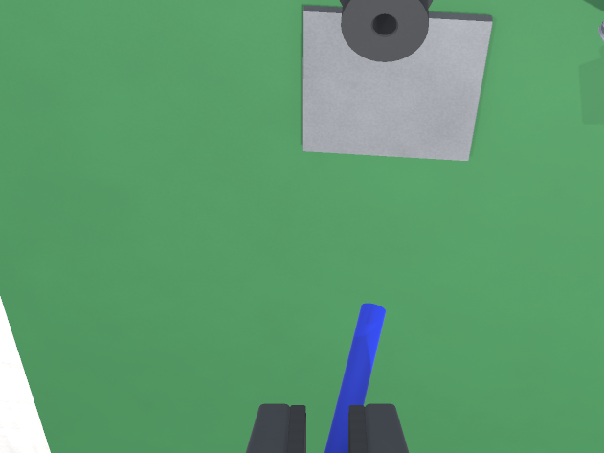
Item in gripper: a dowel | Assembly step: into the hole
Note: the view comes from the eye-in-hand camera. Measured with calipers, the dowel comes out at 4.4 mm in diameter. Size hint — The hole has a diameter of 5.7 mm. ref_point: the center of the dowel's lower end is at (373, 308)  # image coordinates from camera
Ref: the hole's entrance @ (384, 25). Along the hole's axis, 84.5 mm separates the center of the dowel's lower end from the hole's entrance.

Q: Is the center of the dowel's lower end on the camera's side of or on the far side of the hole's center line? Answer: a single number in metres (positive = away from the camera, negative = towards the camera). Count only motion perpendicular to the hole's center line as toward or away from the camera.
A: 0.0012

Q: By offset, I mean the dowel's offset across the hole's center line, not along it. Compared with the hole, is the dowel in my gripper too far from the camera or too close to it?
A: It's too far from the camera.

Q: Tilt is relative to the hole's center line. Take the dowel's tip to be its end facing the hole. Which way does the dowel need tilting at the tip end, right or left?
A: Left

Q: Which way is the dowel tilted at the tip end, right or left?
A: Right

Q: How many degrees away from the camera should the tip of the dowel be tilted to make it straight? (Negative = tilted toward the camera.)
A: 18°

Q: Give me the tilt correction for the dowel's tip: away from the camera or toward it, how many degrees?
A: Away from the camera, 18°
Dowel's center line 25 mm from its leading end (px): (338, 450)
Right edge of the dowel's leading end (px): (386, 311)
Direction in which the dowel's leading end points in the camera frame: [0.24, -0.88, 0.42]
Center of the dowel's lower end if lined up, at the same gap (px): (374, 304)
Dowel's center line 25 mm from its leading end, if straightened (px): (368, 434)
